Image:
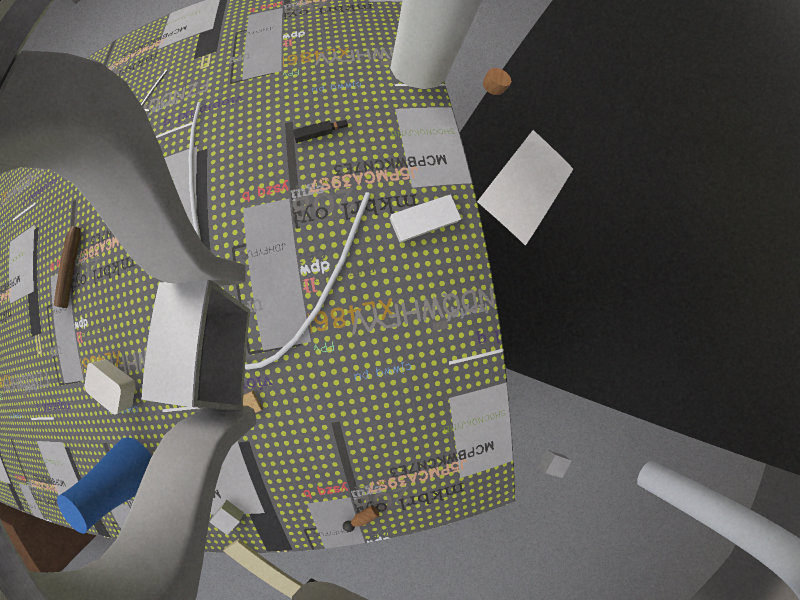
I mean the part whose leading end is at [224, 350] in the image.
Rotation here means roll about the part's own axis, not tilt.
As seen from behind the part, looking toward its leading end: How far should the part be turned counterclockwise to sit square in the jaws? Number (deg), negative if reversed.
-19.4
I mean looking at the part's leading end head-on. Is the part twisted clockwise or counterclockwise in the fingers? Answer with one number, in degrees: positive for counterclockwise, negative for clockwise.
-19.4
